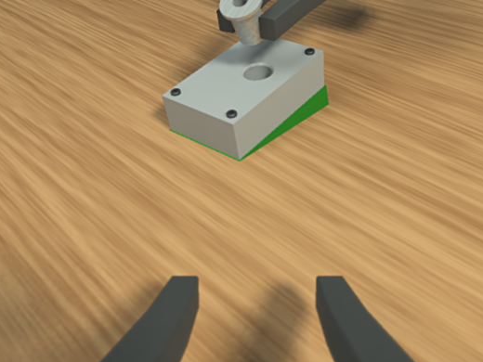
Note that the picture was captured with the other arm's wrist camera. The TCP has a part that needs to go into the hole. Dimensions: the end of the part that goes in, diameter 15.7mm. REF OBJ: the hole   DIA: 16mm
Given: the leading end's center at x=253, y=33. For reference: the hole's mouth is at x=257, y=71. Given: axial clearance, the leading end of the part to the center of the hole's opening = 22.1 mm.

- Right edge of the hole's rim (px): x=272, y=69
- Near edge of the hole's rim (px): x=258, y=79
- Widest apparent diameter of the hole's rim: 29 px
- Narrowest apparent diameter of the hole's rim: 15 px
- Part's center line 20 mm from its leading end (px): x=241, y=4
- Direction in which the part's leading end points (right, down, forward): [0.27, 0.40, 0.88]
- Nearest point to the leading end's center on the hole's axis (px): x=253, y=33
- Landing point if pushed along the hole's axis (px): x=257, y=71
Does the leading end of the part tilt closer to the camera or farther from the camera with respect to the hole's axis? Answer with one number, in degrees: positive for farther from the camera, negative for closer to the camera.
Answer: 18
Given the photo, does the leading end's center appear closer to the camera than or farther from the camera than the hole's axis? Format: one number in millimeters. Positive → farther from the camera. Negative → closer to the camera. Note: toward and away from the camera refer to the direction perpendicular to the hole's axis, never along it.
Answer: -0.2
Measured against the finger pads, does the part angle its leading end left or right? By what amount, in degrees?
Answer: Left, 1°
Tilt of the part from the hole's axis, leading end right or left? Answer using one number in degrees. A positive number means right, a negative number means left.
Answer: 11
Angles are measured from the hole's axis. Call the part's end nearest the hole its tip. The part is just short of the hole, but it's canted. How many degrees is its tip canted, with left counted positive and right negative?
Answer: -11°
